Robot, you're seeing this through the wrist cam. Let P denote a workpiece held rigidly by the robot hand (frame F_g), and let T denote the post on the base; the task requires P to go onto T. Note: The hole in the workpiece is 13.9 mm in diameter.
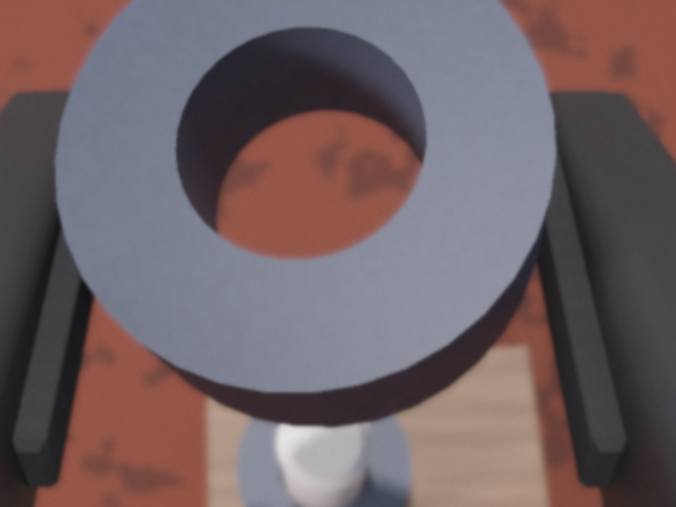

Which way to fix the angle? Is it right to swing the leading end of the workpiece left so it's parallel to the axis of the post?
yes
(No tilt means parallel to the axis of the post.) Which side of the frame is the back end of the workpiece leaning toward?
Left
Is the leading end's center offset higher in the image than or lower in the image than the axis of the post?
higher
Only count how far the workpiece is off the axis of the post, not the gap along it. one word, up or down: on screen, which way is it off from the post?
up
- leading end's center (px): x=323, y=209
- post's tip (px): x=324, y=439
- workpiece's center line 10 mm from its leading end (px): x=303, y=149
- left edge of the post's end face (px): x=287, y=439
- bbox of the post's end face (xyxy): [288, 402, 361, 478]
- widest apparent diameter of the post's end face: 76 px
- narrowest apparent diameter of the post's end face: 73 px
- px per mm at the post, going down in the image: 7.7
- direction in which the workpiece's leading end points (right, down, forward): [0.12, 0.41, 0.90]
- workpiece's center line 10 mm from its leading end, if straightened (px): x=324, y=149
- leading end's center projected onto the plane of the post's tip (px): x=321, y=423
